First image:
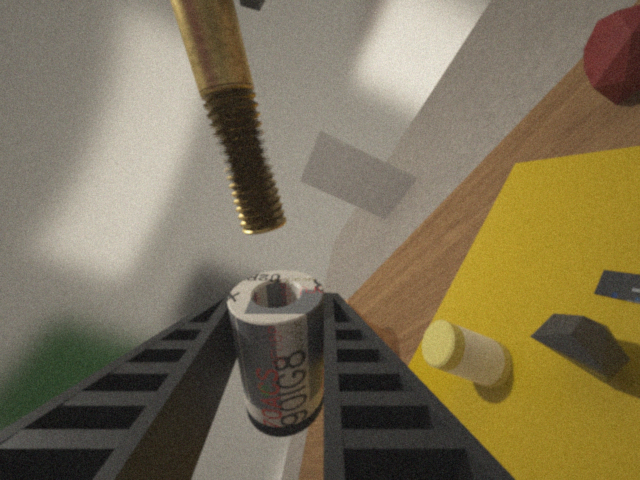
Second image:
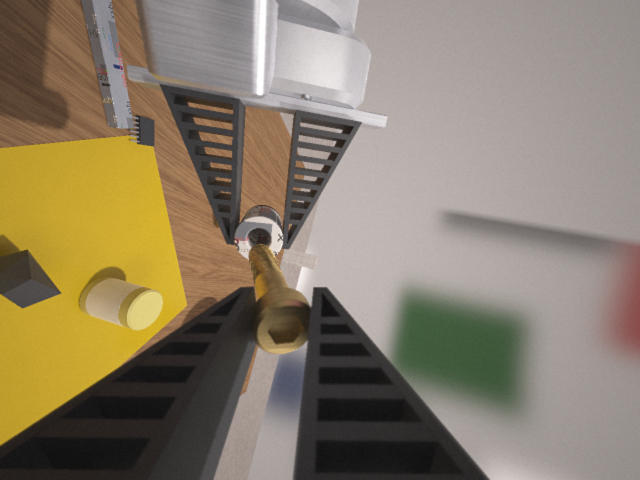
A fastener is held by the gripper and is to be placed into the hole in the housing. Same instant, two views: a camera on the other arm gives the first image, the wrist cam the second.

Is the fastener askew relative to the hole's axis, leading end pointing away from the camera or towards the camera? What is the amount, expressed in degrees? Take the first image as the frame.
Towards, 4°
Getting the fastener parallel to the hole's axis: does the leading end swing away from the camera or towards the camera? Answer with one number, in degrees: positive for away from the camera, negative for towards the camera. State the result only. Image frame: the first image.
4
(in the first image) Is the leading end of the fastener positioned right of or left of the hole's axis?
Left
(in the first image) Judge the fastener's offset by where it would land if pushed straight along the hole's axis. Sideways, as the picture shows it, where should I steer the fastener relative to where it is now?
Further right
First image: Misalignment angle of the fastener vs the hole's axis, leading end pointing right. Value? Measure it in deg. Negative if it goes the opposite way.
10
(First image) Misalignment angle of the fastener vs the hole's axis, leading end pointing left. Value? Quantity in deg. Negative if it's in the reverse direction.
-10
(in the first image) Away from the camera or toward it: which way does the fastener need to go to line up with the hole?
toward
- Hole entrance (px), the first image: x=276, y=292
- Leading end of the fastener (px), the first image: x=265, y=226
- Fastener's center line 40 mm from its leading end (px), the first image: x=214, y=42
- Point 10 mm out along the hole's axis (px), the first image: x=274, y=260
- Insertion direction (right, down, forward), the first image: [0.00, 0.92, 0.40]
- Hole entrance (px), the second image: x=258, y=239
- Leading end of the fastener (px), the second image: x=260, y=254
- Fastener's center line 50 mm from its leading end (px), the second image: x=279, y=309
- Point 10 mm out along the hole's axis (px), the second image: x=257, y=244
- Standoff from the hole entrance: 18.6 mm
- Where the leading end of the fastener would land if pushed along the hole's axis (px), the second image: x=262, y=244
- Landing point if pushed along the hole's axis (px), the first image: x=270, y=287
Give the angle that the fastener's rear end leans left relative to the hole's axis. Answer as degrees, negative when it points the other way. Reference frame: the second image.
-10
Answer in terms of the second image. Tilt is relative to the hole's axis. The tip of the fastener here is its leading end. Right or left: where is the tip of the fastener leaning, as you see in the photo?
left
